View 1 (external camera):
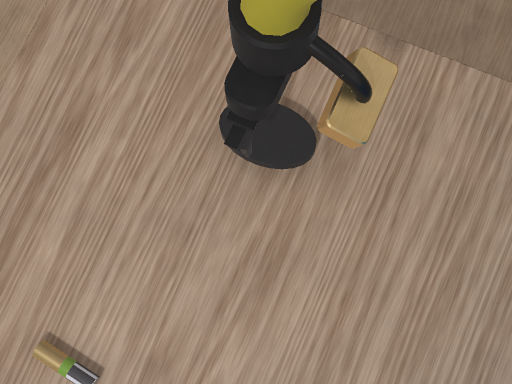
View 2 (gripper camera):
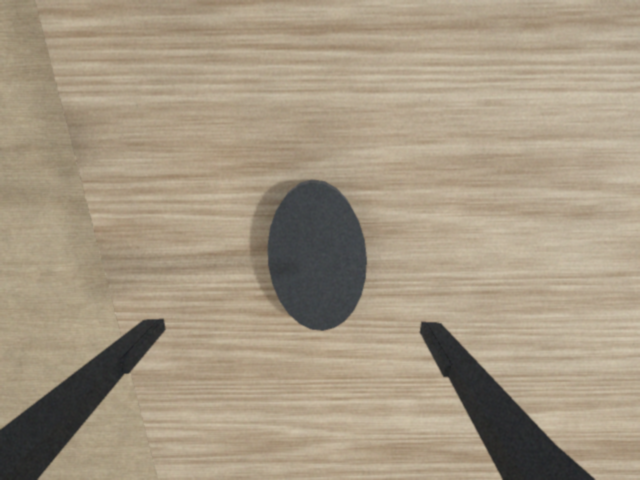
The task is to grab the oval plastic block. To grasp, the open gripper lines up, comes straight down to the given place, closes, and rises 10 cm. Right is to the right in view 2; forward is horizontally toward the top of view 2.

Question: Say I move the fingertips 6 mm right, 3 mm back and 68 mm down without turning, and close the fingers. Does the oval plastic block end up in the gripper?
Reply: No.
